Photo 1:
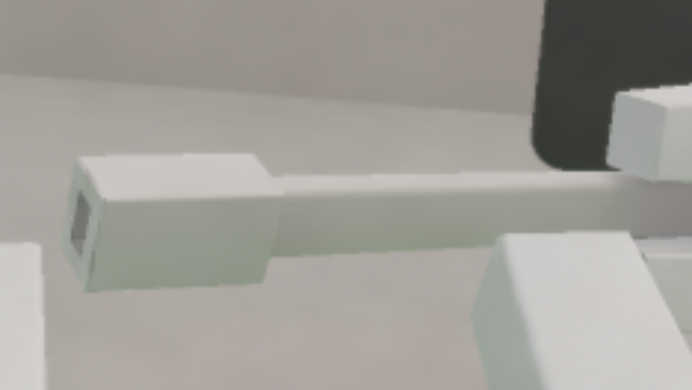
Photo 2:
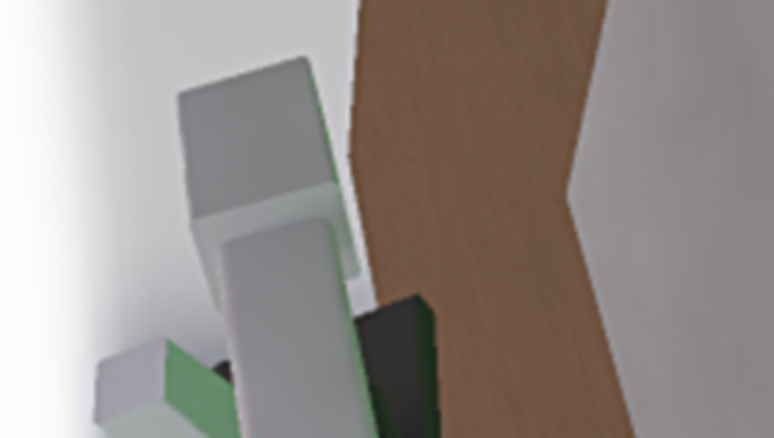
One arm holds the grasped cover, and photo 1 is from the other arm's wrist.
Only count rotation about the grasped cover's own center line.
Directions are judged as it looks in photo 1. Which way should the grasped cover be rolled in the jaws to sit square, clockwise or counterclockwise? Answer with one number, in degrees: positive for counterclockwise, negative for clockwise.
17

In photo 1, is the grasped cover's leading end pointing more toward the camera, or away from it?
Toward

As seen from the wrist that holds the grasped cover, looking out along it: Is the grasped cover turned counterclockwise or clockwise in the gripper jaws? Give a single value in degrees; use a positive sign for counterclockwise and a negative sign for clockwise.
17
